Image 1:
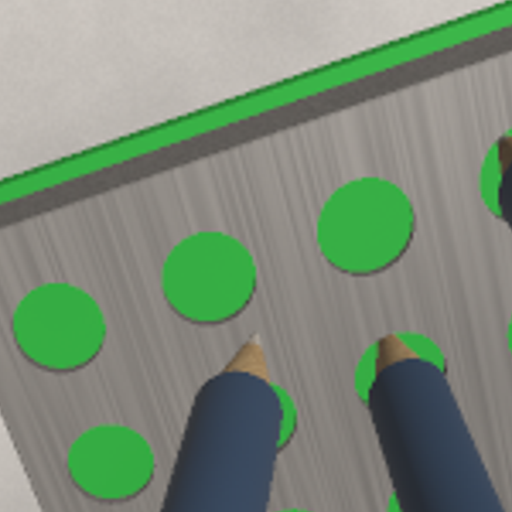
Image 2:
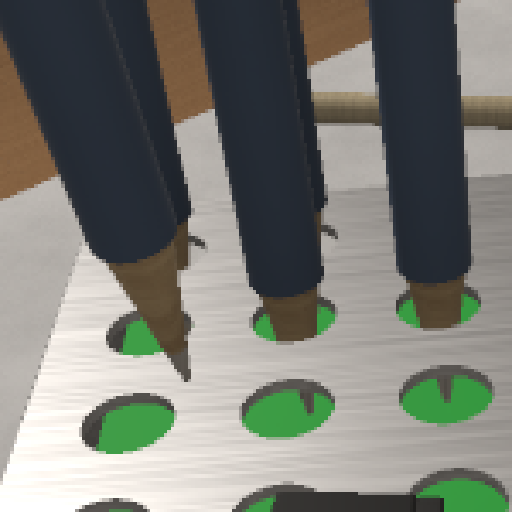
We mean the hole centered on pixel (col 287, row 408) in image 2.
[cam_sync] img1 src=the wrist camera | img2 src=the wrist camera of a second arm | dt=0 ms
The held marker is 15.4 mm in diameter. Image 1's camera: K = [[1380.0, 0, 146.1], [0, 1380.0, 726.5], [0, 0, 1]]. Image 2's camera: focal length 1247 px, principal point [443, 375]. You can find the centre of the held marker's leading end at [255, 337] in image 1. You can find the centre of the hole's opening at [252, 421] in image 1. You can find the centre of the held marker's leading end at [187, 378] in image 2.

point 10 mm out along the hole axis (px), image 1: [255, 443]
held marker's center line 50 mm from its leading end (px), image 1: [228, 451]
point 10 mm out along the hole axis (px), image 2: [279, 365]
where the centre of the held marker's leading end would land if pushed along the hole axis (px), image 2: [192, 398]
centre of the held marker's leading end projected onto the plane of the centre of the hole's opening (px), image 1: [253, 327]
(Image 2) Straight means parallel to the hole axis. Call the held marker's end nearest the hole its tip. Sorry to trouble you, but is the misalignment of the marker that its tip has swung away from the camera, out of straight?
Yes
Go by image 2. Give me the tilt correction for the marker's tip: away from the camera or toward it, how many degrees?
Toward the camera, 7°
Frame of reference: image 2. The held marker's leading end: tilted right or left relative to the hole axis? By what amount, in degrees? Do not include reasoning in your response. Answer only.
right, 4°
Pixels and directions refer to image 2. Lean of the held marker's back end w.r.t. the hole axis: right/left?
left
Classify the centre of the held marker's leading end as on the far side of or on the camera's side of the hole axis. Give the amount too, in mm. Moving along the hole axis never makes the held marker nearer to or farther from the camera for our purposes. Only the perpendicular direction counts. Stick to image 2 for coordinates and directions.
far side, 9.1 mm
